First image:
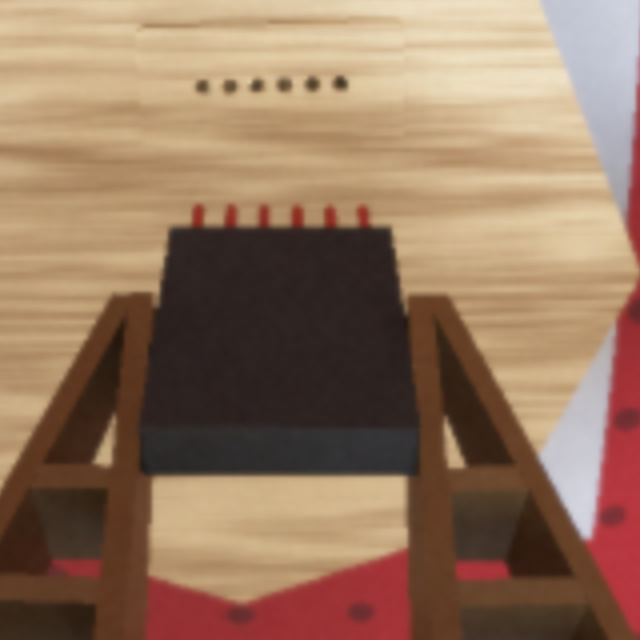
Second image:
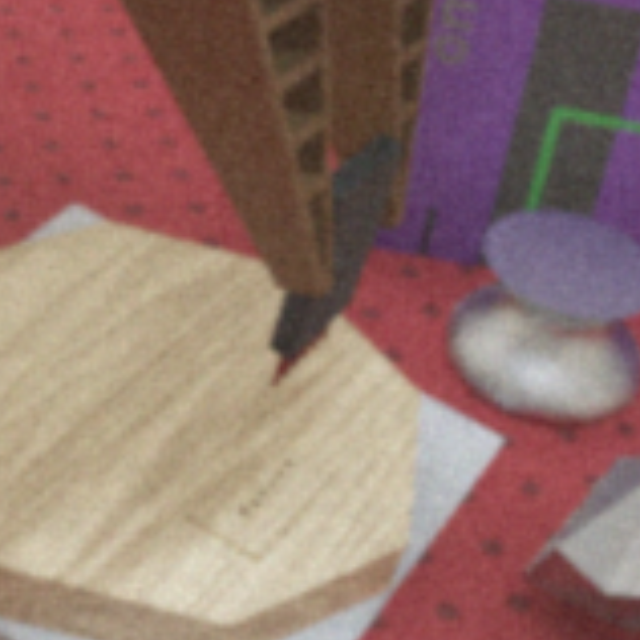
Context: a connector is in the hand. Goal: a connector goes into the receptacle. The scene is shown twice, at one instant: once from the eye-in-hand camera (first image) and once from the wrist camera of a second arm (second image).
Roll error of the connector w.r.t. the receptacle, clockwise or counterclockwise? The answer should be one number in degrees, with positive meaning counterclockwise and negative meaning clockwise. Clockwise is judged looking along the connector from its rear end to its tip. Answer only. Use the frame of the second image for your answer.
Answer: -2
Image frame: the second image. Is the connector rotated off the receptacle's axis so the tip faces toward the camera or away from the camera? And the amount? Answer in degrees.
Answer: 0 deg
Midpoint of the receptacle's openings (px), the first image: (271, 85)
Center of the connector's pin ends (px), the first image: (280, 210)
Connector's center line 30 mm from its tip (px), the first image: (279, 432)
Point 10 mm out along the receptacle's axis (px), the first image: (270, 127)
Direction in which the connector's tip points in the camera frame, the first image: [0.03, -0.46, 0.89]
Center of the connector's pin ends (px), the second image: (299, 360)
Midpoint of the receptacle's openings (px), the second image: (267, 486)
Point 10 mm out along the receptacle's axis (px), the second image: (284, 436)
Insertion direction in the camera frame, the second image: [-0.16, 0.75, 0.65]
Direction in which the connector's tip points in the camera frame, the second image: [-0.16, 0.75, 0.65]
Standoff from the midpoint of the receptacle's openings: 24 mm
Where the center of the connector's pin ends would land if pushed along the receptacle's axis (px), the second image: (257, 486)
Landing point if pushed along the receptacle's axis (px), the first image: (281, 97)
